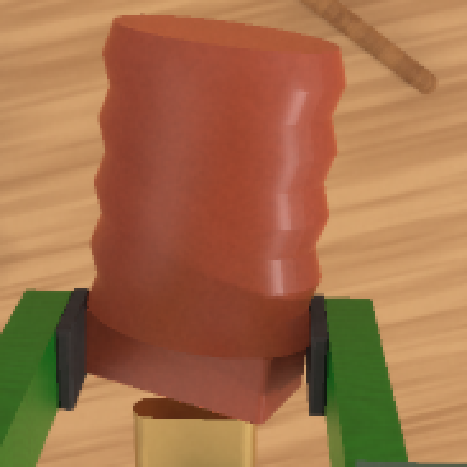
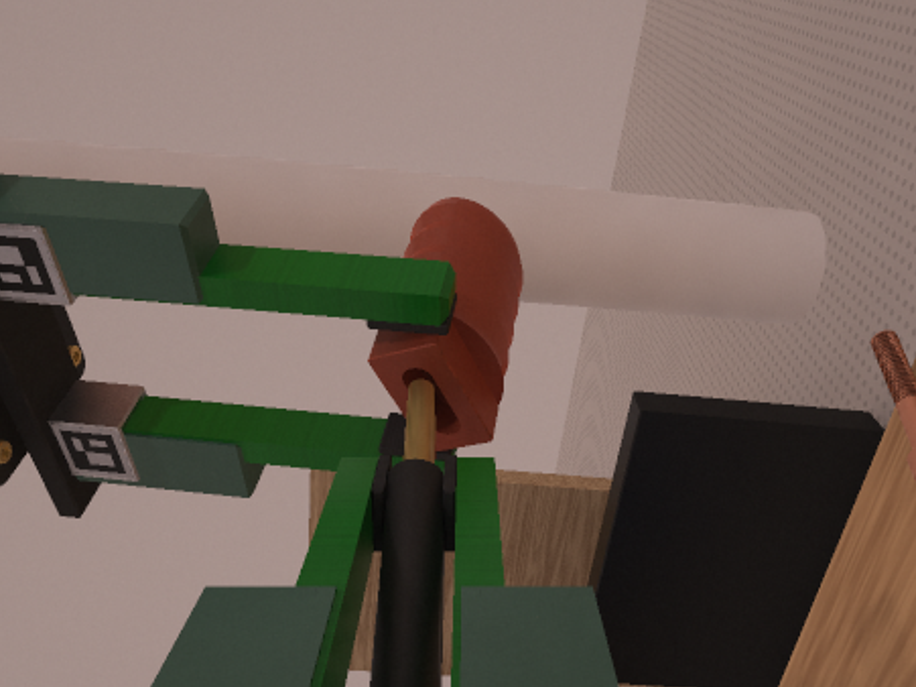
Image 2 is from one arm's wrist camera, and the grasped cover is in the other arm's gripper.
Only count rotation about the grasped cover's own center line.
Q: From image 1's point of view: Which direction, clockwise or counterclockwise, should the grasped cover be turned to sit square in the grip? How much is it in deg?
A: counterclockwise, 23°

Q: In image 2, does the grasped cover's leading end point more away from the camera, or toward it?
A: toward
